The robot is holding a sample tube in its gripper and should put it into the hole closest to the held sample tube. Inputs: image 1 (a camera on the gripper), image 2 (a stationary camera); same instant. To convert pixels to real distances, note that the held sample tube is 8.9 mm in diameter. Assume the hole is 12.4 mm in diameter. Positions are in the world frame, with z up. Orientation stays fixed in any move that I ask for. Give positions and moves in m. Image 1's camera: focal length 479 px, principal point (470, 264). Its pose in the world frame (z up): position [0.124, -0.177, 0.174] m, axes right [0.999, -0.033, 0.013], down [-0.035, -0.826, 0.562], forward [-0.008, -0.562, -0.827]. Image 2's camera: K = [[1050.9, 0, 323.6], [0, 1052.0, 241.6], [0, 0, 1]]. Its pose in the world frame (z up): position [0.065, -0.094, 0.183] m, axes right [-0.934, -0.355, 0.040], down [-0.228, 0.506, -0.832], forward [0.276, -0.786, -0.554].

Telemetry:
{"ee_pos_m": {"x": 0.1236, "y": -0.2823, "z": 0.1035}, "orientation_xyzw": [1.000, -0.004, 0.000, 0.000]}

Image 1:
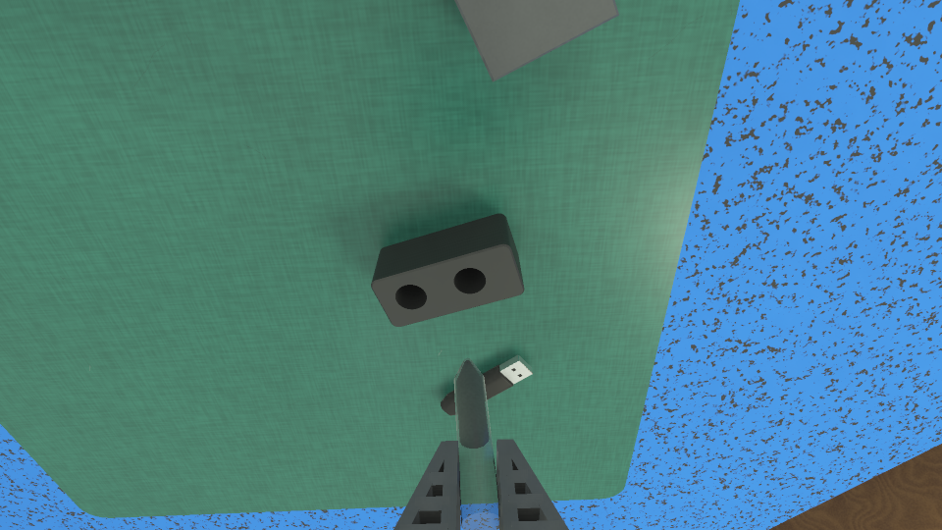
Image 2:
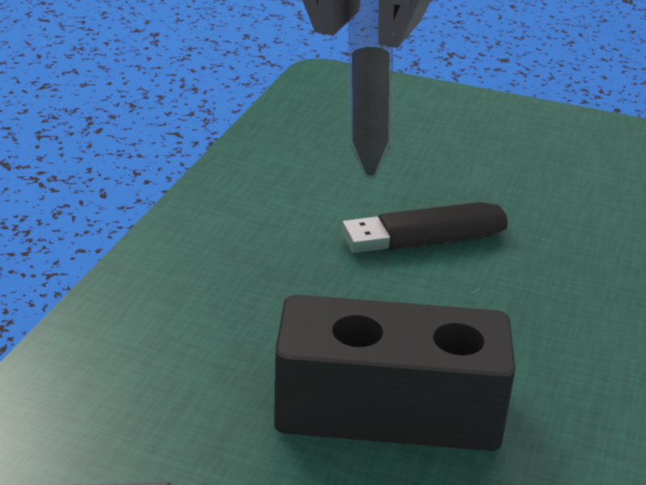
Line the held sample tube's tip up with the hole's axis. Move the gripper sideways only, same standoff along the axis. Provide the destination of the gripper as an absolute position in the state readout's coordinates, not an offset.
{"x": 0.1248, "y": -0.2851, "z": 0.1035}

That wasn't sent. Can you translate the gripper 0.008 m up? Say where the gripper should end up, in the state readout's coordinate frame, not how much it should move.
{"x": 0.1236, "y": -0.2823, "z": 0.1115}
